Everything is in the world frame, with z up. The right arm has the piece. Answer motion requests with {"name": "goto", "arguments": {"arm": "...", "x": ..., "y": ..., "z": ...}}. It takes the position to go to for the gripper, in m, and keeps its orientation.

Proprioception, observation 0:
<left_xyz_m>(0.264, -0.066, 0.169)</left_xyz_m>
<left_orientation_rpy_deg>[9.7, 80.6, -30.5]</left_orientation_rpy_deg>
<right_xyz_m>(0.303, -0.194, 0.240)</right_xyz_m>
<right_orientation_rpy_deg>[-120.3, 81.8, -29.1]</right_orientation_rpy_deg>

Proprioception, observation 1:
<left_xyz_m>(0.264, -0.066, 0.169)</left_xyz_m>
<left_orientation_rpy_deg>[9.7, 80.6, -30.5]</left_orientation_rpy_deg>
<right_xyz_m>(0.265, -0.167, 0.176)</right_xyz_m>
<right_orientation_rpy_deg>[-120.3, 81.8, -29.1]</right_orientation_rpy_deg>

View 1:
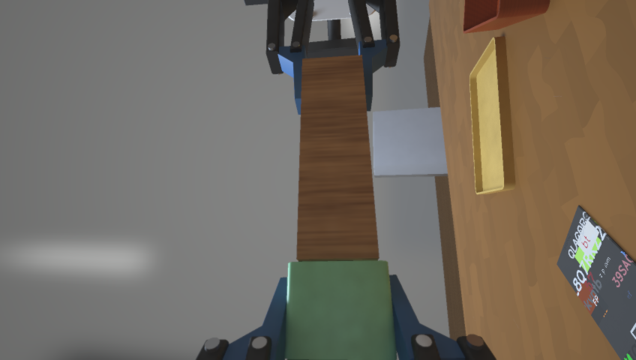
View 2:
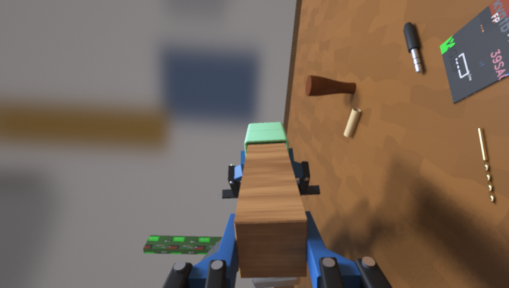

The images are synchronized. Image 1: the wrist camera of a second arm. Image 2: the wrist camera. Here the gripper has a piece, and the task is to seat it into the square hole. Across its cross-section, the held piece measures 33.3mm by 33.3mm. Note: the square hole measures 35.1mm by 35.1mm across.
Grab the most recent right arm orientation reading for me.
[-120.3, 81.8, -29.1]

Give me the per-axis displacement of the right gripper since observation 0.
(-0.038, 0.027, -0.064)

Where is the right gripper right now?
(0.265, -0.167, 0.176)

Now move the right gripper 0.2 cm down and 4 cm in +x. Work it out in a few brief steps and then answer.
Now at (0.265, -0.167, 0.176)
Move by (0.040, 0.000, -0.002)
x: 0.265 + 0.040 = 0.305
y: -0.167 + 0.000 = -0.167
z: 0.176 - 0.002 = 0.174
So: {"name": "goto", "arguments": {"arm": "right", "x": 0.305, "y": -0.167, "z": 0.174}}
